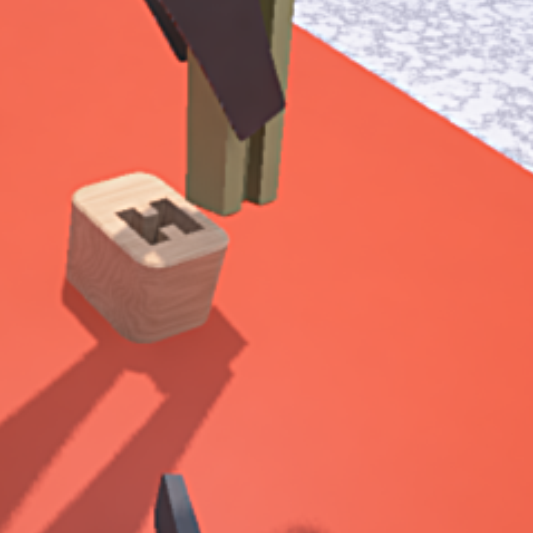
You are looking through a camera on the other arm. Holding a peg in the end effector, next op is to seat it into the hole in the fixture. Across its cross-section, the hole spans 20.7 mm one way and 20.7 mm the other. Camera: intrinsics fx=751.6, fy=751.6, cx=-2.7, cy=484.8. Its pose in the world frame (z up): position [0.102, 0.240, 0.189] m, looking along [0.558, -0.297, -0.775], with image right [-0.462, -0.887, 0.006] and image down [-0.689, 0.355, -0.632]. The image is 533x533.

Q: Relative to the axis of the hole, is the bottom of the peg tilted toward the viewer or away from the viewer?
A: Toward
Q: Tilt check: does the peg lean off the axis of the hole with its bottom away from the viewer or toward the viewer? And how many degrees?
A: 10.0° toward
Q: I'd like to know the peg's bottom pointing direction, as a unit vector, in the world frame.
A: [-0.26, -0.02, -0.97]
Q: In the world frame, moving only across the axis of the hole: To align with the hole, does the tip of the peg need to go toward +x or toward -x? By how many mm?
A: 9.2 mm +x
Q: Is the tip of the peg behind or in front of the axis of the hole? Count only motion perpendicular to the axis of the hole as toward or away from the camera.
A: Behind
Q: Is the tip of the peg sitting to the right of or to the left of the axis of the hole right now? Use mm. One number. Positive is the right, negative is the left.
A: +20.2
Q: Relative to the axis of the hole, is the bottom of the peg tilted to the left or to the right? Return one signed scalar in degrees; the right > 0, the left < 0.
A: +11.4
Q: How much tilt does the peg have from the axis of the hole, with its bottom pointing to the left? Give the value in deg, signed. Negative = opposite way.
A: -11.4
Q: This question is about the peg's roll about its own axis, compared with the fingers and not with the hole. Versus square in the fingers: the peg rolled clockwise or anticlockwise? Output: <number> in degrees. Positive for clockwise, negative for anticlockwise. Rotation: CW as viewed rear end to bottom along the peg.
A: -1.2
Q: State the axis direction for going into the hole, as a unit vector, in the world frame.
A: [0.00, 0.00, -1.00]
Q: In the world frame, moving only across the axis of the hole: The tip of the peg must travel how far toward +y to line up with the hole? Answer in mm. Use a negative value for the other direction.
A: +19.2
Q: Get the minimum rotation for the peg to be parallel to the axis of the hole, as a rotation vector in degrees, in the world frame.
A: [1, -15, 0]
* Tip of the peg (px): (230, 203)
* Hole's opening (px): (159, 220)
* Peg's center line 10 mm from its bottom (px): (231, 170)
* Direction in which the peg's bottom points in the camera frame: [0.14, 0.78, 0.61]
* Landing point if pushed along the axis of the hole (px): (225, 219)
